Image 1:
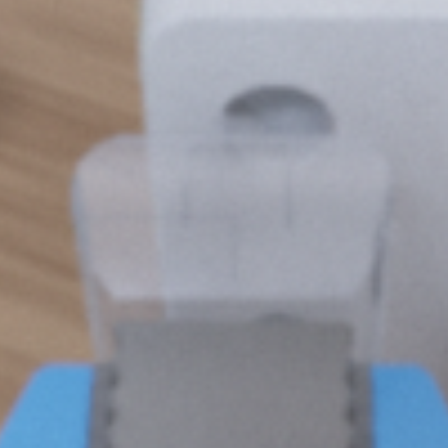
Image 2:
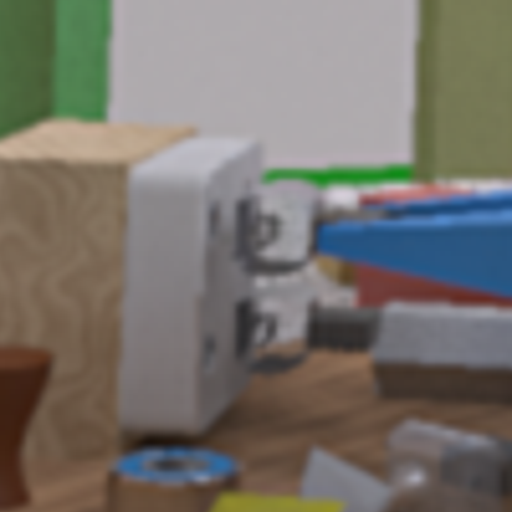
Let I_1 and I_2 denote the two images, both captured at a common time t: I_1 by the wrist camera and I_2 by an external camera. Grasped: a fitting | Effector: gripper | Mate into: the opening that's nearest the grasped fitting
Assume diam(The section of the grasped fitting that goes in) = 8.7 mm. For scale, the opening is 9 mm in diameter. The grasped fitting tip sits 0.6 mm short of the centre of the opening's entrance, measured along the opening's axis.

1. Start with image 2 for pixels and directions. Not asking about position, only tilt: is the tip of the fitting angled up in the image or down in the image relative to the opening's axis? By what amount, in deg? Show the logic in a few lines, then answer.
Tip at (213, 225)
20 mm back along its center line: (303, 228)
If it were straight, that would be at (303, 228)
The difference has a component of 0.0 px up in the image
At about 4.59 px/mm, that's 0.0 / 4.59 = 0.0 mm
Its tail end leans asin(0.0 / 20) = 0° that way
Answer: 0 degrees
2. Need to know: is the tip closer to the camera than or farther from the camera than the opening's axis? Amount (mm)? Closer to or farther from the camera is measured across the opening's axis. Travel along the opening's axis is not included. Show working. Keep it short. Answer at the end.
Image 2: tip at (213, 225), opening at (214, 222)
Image 1: tip at (238, 134), opening at (276, 128)
Let g be the gap along the axis, d the offset away from image 2's camera, and s the offset downward in image 2
s ≈ 0.6 mm
In image 2 it looks -0.1 mm out along the axis: 0.98 g + 0.21 d = -0.1
In image 1 it looks -3.2 mm across the axis (right is positive): 0.99 d - 0.15 s = -3.2
Solving: g = 0.6 mm, d = -3.1 mm
Answer: Closer, 3.1 mm
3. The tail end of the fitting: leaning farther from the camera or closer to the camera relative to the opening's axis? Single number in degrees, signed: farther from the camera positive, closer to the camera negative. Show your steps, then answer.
If it were straight, the fitting would be seen about 78° from end-on
It's seen about 78° from end-on
Its tail end leans 78 - 78 = 0°
Answer: 0
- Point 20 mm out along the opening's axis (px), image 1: (275, 316)
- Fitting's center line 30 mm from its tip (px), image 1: (232, 429)
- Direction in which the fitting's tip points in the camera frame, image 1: [0.00, -0.84, 0.55]
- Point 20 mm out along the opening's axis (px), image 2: (303, 225)
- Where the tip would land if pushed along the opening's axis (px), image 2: (210, 224)
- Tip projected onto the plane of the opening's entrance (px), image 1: (238, 129)
